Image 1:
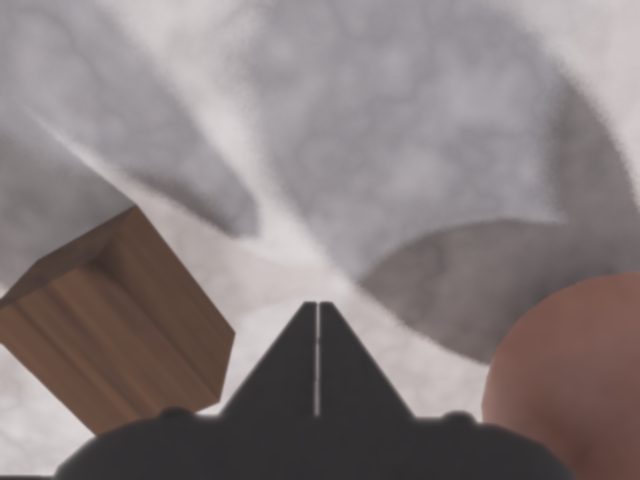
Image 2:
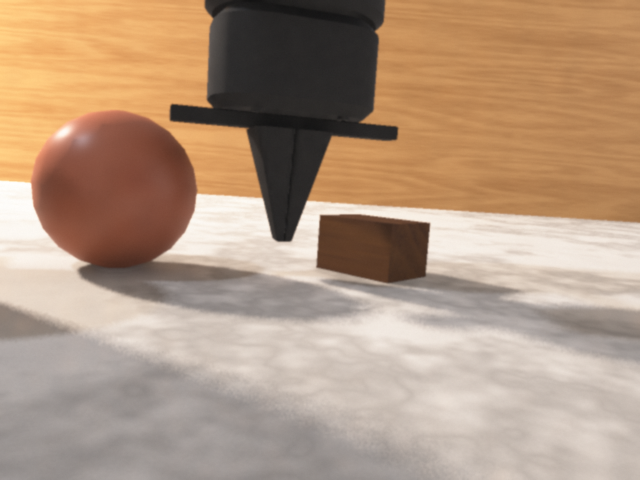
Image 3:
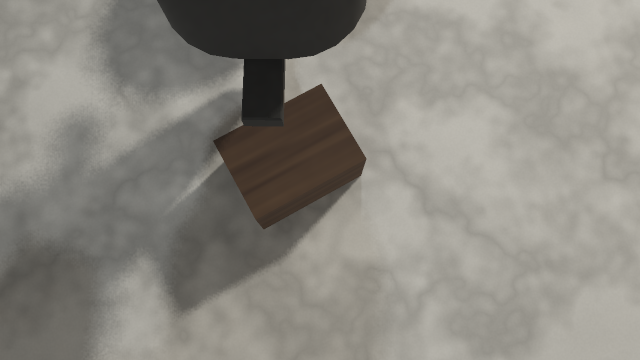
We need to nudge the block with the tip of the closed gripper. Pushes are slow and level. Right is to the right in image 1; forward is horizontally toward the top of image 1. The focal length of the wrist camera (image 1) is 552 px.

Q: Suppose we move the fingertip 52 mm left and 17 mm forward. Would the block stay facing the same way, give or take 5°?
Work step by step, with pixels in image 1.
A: The push goes from (318, 317) to (67, 250).
In image 1, it goes mostly left.
The center of mass is at (123, 327). Projected to the push's height, it's at (121, 332).
The push's line passes above the center of mass.
Pushing left, above the center of mass, turns it counterclockwise.
Answer: No
